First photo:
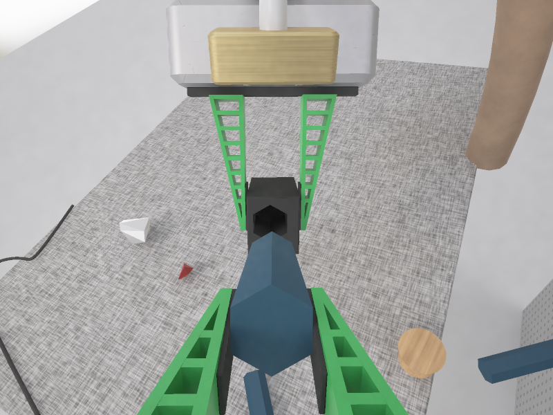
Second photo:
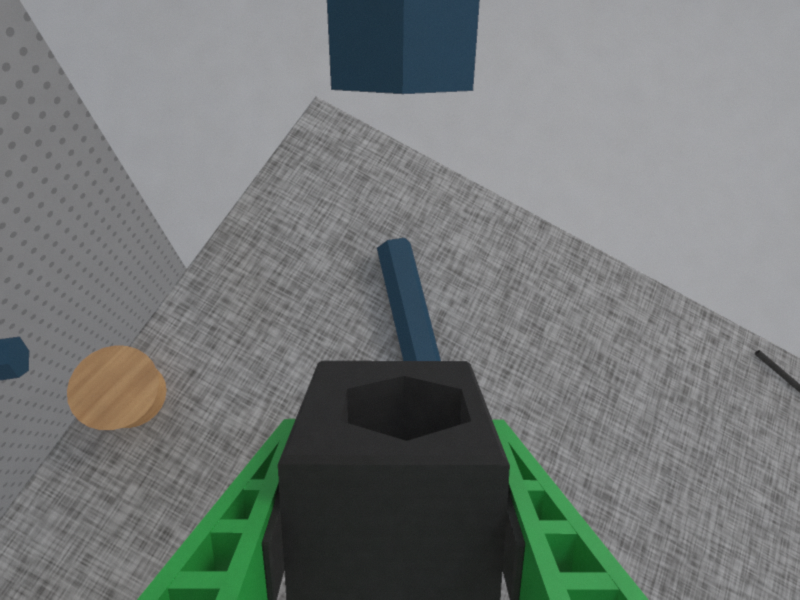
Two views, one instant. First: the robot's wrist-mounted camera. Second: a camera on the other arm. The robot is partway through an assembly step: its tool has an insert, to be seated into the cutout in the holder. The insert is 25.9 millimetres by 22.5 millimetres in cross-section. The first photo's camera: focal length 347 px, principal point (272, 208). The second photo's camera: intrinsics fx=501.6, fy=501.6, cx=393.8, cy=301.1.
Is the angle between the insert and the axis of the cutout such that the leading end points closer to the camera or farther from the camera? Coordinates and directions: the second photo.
farther

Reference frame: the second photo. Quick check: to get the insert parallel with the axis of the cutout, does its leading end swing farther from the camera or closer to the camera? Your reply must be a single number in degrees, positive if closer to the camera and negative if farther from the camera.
12

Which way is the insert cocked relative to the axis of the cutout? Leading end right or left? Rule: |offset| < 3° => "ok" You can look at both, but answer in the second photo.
ok

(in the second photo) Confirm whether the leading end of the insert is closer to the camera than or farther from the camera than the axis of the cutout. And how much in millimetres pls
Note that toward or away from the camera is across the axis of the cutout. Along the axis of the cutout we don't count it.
closer, 2.7 mm

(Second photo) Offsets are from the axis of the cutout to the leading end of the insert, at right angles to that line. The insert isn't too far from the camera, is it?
No, it isn't.
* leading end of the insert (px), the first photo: (272, 253)
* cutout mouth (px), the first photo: (270, 223)
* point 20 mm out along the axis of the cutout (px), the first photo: (270, 233)
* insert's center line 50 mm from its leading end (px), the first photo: (271, 277)
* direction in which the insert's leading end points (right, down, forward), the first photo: [0.00, -0.07, 1.00]
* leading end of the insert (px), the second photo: (401, 87)
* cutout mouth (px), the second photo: (405, 403)
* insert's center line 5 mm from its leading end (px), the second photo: (402, 54)
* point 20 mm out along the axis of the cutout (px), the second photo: (405, 310)
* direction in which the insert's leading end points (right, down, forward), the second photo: [-0.01, 0.89, 0.46]
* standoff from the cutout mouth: 60.0 mm
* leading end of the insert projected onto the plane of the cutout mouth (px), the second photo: (399, 410)
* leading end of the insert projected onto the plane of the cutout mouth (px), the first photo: (271, 220)

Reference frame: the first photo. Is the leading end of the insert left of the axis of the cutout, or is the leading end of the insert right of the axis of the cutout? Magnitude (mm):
right, 1.1 mm

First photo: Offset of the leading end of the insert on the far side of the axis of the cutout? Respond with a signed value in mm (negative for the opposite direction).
-2.7
